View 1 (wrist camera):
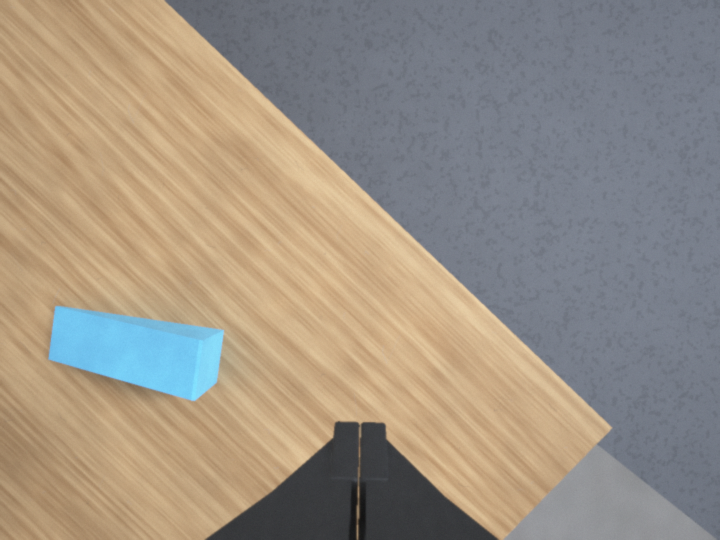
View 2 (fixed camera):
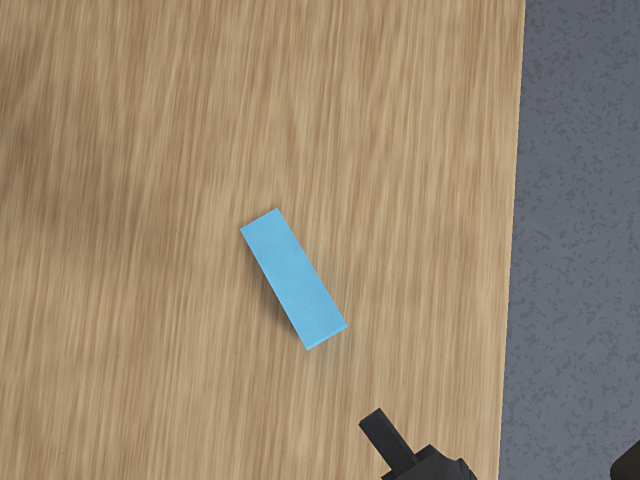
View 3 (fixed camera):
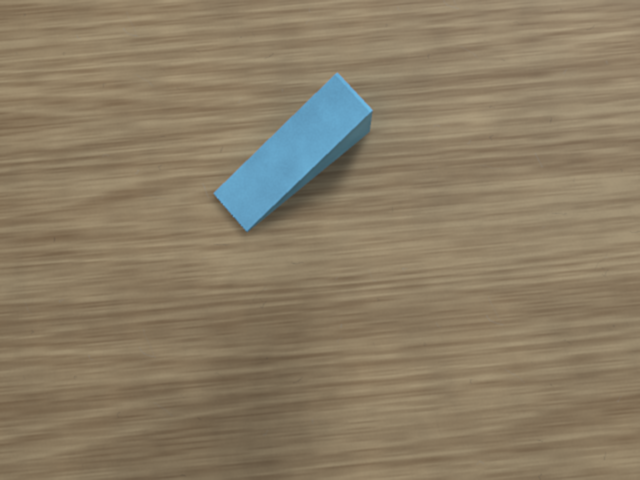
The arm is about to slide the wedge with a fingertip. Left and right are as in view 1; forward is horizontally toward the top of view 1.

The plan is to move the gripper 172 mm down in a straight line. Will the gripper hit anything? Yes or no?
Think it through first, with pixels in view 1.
Path of the gripper's tip: [359, 450] to [362, 339]
Height above the table: 160 mm to -12 mm
After 158 mm, a finger hits the table at [371, 356].
Answer: Yes
